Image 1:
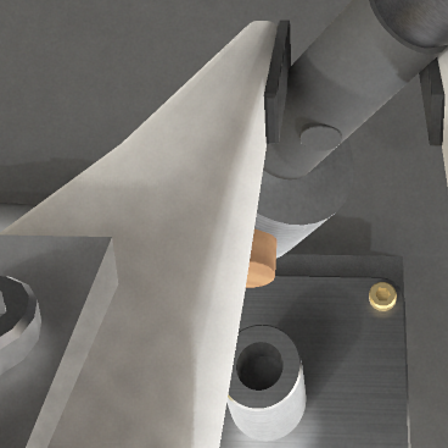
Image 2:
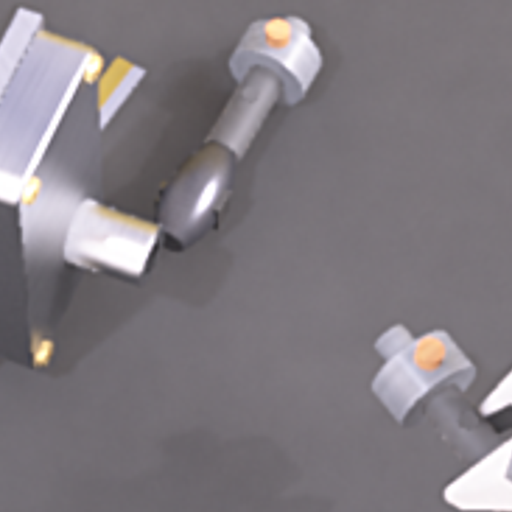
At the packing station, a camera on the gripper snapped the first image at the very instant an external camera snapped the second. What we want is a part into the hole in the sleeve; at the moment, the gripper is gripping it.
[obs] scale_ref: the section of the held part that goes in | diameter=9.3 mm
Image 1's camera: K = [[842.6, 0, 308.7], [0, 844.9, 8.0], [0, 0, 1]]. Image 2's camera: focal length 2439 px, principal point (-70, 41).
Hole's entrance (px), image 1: (259, 365)
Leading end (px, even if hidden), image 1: (211, 208)
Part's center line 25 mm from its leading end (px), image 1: (295, 125)
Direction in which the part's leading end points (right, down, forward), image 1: [-0.51, 0.59, 0.63]
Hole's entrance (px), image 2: (152, 257)
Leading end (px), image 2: (388, 336)
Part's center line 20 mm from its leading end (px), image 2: (436, 395)
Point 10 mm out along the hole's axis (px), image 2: (187, 269)
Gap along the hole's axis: 65.9 mm
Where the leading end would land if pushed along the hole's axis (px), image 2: (155, 253)
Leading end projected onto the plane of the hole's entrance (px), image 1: (251, 360)
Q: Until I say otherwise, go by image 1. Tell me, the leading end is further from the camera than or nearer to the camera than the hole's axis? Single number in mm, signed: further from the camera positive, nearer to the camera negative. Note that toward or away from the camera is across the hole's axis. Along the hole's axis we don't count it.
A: 1.6
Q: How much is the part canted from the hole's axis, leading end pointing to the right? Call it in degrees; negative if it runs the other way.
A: -32
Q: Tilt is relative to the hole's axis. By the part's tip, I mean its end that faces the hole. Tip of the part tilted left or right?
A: Left
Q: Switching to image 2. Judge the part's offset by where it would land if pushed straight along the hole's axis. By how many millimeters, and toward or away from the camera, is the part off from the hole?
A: 1.8 mm away from the camera.
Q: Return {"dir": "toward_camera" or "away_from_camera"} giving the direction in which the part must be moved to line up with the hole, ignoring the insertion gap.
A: {"dir": "toward_camera"}
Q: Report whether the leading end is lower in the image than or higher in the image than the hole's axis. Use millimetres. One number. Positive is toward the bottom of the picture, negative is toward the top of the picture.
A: -1.2
